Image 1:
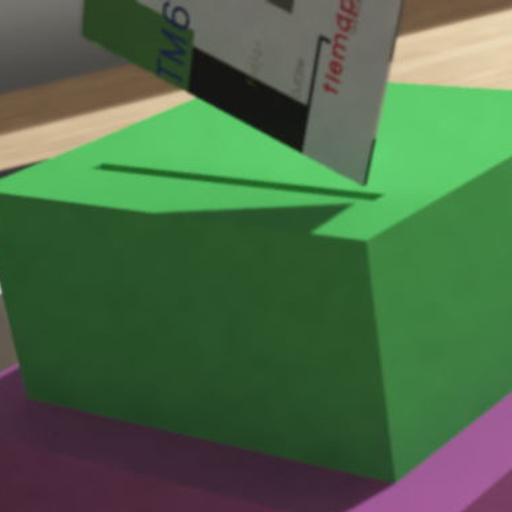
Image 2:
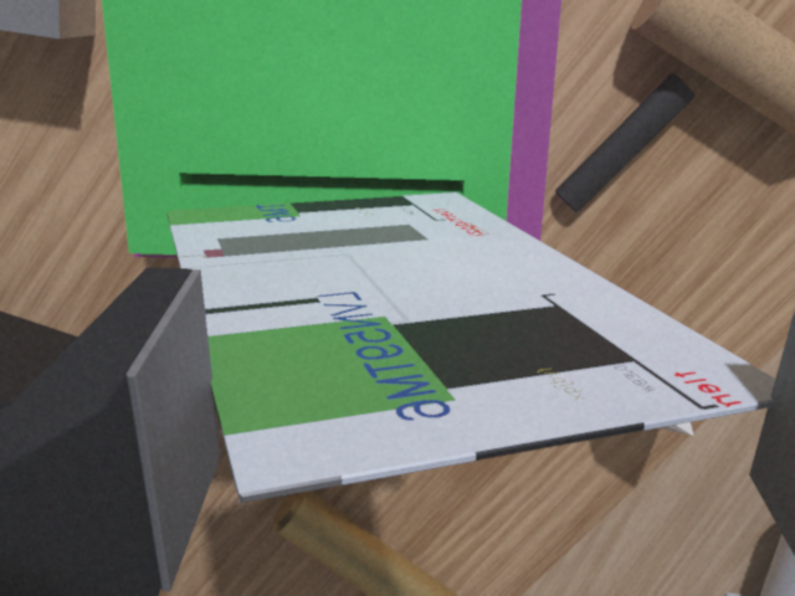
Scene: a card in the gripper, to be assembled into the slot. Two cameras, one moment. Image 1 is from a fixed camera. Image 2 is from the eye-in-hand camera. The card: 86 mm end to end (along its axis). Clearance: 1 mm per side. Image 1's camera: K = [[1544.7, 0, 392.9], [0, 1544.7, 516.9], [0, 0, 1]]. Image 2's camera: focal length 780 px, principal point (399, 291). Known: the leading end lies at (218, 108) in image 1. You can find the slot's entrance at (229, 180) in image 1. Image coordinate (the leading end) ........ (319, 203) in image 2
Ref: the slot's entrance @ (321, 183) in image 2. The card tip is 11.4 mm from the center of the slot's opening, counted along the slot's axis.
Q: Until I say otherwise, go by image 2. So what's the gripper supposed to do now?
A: Tilt the card's back end 21° to the left, pivoting on its leading end. Move the card 1.1 mm to the left and 1.0 mm toward the top of the picture. Then slide it straight in.
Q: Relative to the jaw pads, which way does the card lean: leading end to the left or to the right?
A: left
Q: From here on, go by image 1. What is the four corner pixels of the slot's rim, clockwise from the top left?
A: (90, 168), (102, 163), (385, 194), (373, 200)
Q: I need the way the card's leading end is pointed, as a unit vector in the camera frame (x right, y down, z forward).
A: [-0.19, 0.74, 0.65]
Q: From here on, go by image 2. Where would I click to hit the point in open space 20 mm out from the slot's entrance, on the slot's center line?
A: (306, 209)
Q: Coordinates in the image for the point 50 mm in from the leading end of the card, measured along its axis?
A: (413, 297)
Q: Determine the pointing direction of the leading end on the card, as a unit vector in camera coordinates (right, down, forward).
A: [-0.33, -0.34, 0.88]
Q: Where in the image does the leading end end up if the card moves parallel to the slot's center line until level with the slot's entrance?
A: (327, 189)
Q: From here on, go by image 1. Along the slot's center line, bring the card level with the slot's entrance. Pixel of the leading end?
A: (230, 183)
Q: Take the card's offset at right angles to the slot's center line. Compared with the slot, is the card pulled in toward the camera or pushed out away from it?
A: Pulled in
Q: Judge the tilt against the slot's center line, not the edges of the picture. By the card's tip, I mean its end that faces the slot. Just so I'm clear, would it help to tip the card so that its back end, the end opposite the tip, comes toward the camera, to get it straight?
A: No
